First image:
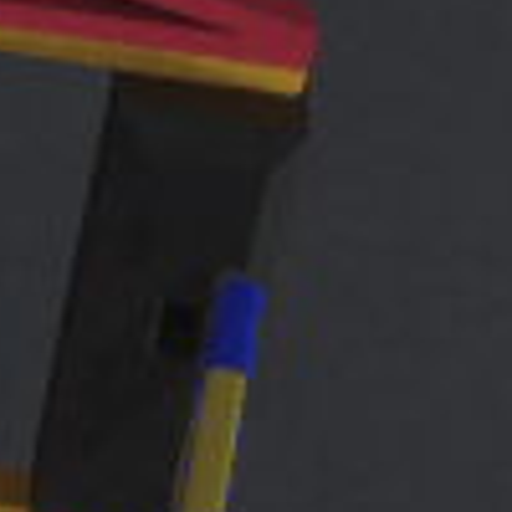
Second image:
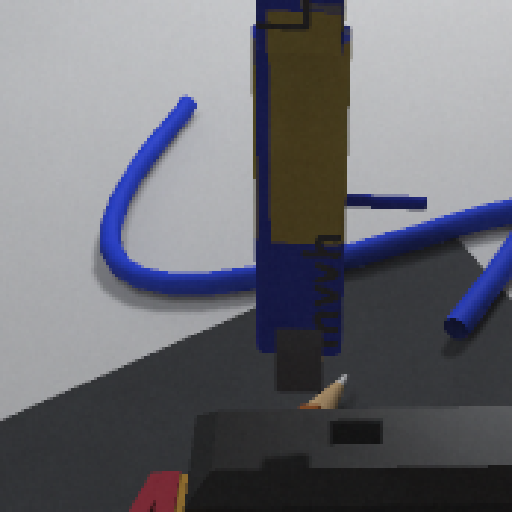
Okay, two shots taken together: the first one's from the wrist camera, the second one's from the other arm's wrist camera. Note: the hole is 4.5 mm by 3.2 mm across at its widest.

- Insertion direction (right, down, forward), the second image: [0.02, 0.76, 0.65]
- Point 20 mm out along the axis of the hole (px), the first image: (177, 470)
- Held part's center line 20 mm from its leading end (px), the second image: (300, 201)
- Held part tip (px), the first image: (235, 298)
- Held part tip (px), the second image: (299, 382)
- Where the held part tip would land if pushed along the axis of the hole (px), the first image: (235, 276)
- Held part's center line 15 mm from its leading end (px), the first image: (216, 407)
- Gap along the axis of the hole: 4 mm

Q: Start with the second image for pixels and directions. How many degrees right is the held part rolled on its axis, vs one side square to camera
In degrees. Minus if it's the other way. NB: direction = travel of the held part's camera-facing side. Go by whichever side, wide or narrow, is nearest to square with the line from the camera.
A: -2

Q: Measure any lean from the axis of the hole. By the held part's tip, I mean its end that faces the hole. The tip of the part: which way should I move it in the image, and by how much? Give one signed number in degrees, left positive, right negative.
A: -3°

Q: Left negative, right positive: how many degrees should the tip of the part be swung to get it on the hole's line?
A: 3°
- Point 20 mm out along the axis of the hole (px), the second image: (349, 244)
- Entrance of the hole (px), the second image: (355, 432)

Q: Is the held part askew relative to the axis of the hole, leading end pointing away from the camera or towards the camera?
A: Away
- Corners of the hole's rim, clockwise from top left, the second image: (330, 421), (379, 420), (379, 442), (330, 443)

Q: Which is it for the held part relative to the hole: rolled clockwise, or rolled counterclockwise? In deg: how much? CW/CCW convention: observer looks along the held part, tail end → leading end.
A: 1° clockwise

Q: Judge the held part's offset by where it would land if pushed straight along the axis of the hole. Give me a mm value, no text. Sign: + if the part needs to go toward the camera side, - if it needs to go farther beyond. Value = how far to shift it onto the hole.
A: 3
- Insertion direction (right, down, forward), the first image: [0.05, -0.57, 0.82]
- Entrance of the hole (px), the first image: (179, 332)
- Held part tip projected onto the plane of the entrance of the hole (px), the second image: (301, 413)

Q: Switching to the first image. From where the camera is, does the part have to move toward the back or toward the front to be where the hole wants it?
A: back

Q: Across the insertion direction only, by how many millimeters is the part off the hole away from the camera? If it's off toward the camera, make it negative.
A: -4 mm
